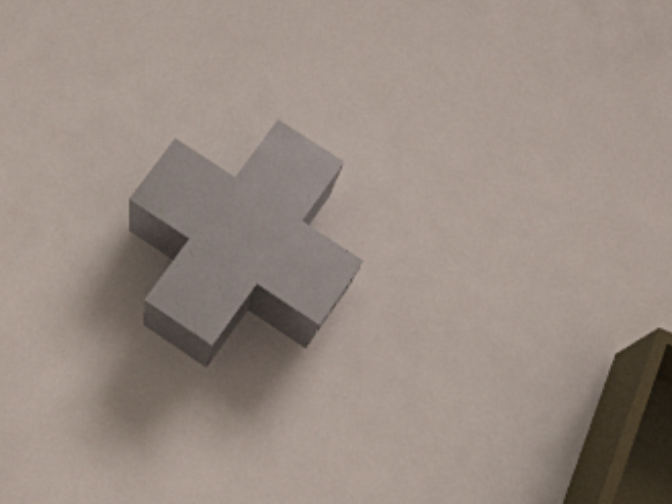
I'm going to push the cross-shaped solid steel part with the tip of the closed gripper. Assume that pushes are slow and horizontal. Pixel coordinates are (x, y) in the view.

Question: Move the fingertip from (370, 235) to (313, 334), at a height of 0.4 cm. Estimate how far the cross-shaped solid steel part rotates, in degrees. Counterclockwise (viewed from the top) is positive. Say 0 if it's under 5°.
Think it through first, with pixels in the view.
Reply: In the view, it goes mostly down.
The center of mass is at (241, 245). Projected to the push's height, it's at (239, 255).
The push's line passes right of the center of mass.
Pushing down, right of the center of mass, turns it clockwise.
Answer: -30
